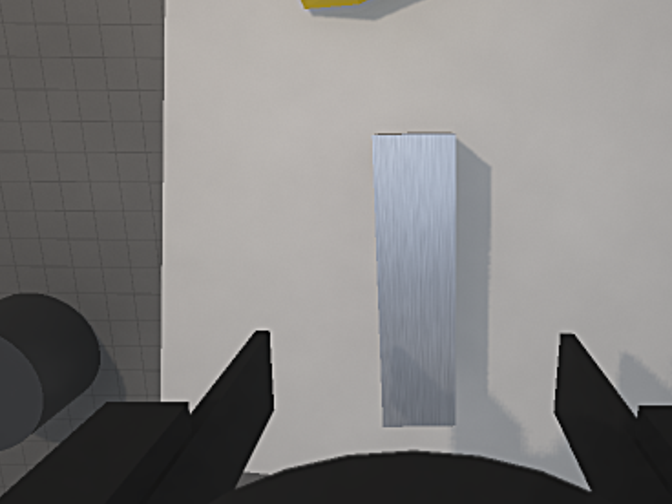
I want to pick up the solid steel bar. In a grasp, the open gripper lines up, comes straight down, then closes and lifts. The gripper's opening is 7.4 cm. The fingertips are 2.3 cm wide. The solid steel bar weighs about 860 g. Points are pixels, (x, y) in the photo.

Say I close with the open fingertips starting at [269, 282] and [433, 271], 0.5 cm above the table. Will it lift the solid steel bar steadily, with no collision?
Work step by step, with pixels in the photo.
Way in: a finger hits the solid steel bar at [444, 317].
Answer: No.
